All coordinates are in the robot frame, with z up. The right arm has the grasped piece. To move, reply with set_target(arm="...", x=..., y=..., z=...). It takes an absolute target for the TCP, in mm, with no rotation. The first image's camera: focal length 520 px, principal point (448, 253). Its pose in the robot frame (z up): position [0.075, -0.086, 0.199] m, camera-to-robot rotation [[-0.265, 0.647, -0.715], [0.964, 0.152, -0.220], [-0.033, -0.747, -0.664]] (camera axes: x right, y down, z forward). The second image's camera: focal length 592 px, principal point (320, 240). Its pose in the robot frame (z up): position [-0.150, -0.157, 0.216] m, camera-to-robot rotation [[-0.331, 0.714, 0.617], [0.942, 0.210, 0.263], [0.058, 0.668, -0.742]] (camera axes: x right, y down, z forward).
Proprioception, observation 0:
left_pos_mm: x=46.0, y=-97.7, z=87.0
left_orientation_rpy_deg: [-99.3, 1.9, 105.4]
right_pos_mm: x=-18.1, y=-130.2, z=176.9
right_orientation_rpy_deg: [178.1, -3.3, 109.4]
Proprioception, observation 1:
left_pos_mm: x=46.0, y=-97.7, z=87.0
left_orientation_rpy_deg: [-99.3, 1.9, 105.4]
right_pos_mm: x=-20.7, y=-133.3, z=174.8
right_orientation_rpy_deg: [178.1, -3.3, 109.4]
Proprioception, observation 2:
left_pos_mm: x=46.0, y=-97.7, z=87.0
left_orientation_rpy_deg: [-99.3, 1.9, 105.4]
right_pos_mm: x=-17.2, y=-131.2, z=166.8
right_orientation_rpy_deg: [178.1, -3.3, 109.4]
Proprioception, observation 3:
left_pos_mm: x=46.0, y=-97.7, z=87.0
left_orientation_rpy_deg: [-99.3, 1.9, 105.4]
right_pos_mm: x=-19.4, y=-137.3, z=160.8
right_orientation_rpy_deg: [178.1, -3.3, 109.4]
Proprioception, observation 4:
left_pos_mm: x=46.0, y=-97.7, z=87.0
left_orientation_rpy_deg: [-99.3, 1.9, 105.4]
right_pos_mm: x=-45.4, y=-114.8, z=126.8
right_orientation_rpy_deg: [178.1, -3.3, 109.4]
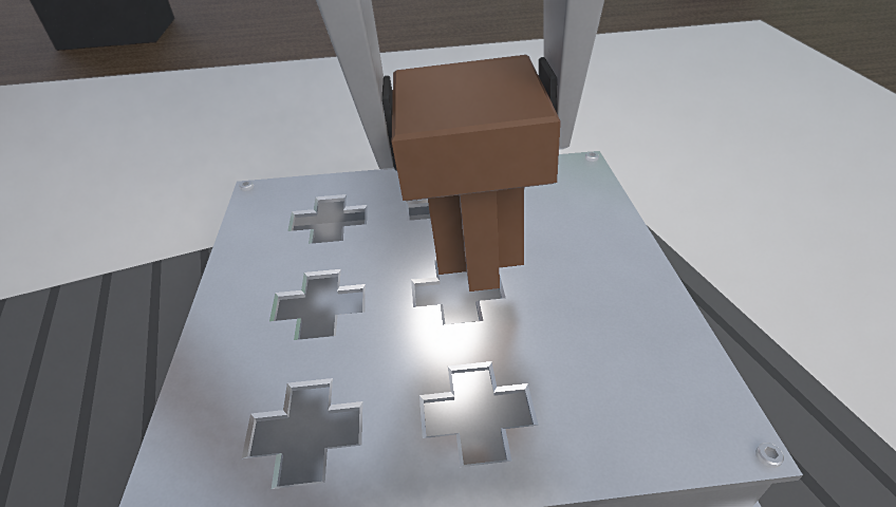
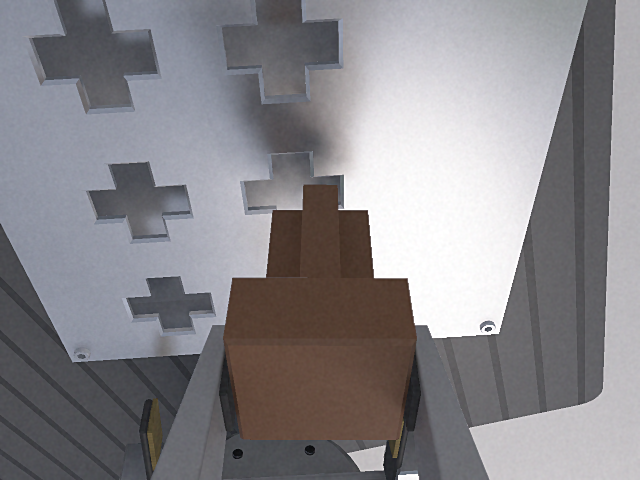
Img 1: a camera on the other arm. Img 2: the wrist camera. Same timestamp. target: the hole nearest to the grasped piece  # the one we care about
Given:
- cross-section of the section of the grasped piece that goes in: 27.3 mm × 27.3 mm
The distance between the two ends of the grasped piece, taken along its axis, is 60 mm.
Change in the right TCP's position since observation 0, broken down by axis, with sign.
x=-27.3, y=15.4, z=-50.1
